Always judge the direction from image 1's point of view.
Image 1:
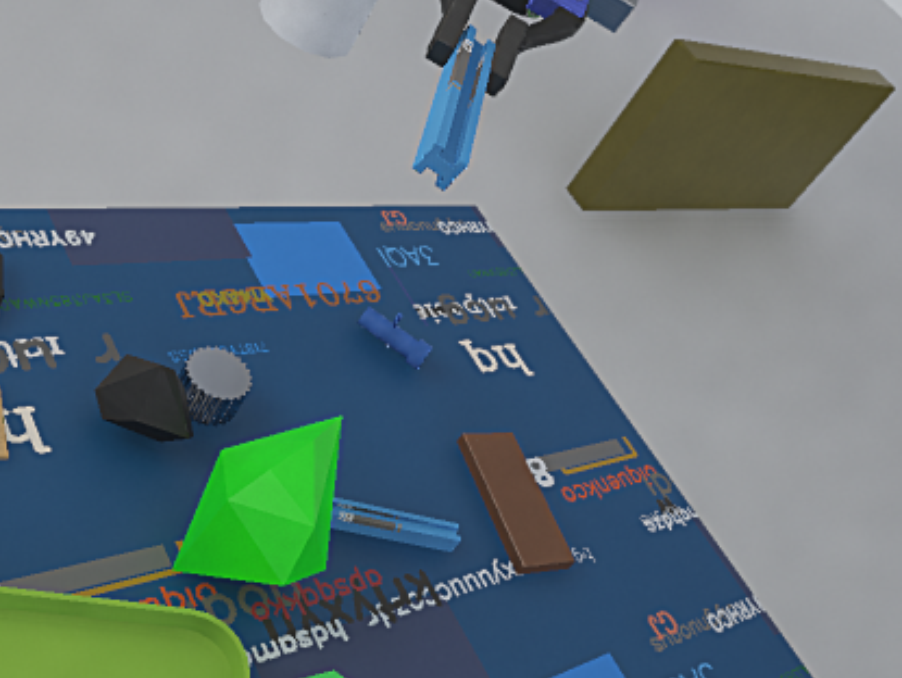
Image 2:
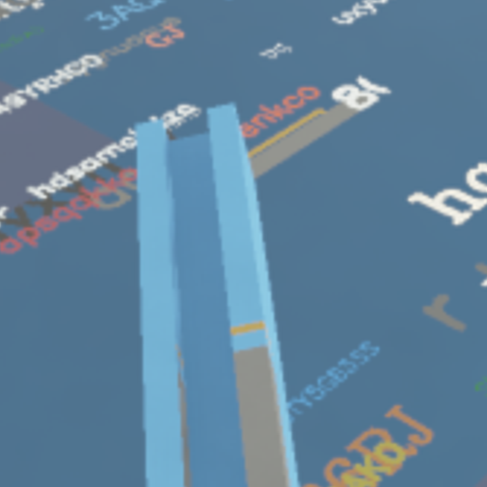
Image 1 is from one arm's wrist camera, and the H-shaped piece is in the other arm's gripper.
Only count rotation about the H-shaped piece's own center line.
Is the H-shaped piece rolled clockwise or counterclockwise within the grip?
Clockwise
